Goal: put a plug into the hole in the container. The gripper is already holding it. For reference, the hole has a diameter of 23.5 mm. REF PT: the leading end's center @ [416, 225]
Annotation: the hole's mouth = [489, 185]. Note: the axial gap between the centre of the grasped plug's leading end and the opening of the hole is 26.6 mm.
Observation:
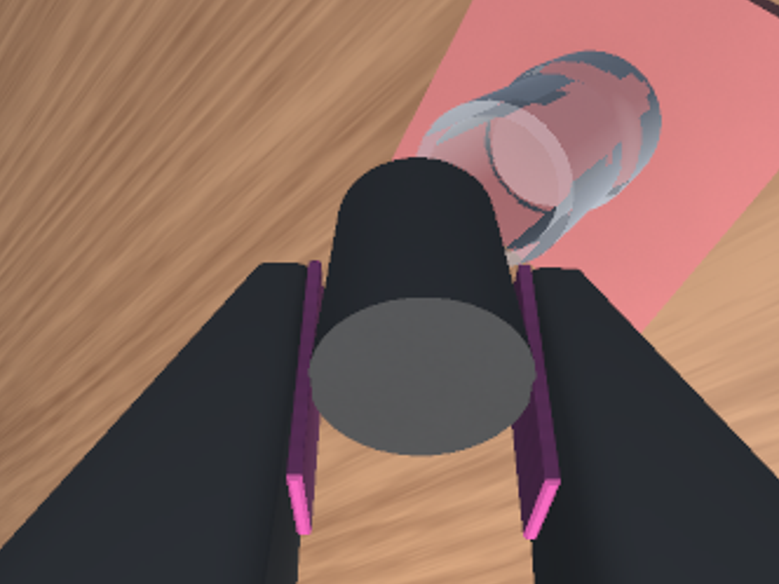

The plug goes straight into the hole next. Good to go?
Not yet. Tilt the plug's tail end 28° to the left and 16° toward the top of the picture, pivoting on its leading end. Move the plug 1.3 mm toward the bottom of the picture. Then slide it straight in.
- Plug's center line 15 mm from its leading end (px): [418, 296]
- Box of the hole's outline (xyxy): [427, 115, 558, 252]
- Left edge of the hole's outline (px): [426, 176]
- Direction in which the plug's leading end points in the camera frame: [0.01, -0.59, 0.81]
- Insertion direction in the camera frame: [0.50, -0.30, 0.81]
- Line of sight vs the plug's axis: 35°
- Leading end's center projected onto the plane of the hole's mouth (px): [491, 178]
